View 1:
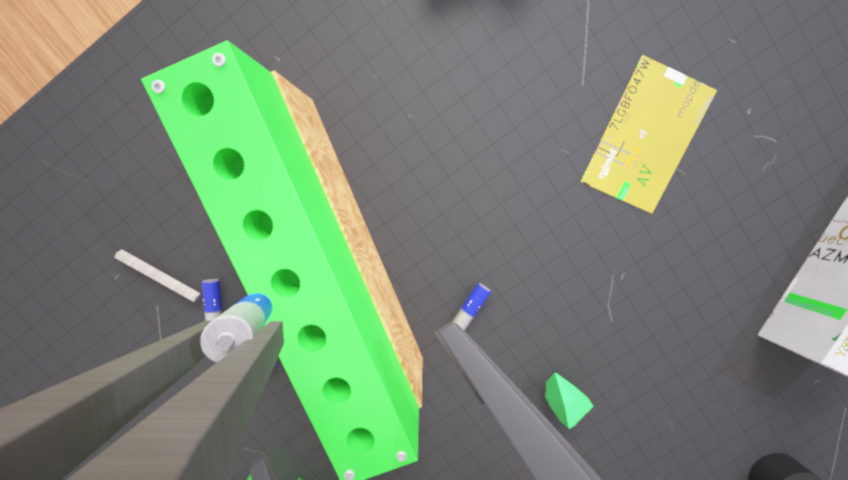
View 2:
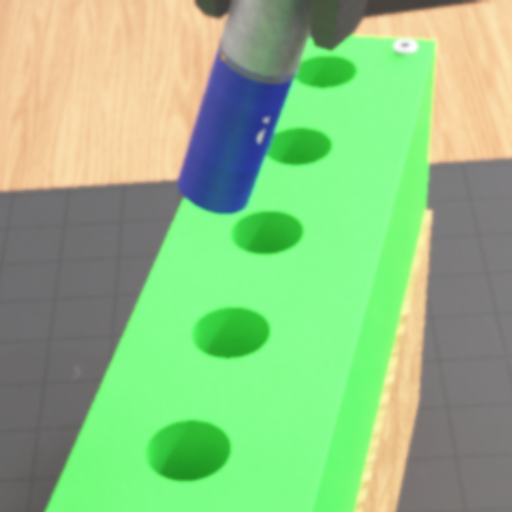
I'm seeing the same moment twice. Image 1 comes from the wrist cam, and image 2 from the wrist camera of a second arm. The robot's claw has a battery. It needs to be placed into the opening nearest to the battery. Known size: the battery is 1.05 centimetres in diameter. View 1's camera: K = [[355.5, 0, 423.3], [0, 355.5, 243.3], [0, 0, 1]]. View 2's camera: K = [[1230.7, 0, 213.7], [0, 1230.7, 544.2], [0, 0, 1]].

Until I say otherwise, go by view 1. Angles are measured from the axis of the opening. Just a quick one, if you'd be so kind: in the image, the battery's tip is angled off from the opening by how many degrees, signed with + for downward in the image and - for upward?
+9.6°
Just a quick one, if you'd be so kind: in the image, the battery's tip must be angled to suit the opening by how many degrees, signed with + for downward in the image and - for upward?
-9.6°
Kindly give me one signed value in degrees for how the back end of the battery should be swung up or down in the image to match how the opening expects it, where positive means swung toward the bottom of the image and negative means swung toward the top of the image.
+9.6°
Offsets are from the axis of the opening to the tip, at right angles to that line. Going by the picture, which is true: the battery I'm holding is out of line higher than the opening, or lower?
lower
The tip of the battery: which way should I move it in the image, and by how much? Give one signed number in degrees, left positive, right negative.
-17.5°
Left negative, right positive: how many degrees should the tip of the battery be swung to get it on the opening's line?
17.5°
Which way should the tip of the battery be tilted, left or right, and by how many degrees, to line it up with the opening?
Right, 17.5 degrees
